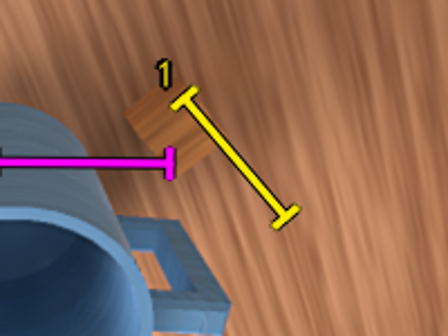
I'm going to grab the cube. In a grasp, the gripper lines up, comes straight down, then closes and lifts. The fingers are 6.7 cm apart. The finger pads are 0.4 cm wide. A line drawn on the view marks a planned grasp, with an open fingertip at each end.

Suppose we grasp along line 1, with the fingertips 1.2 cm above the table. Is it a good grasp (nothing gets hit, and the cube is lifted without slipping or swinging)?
No.
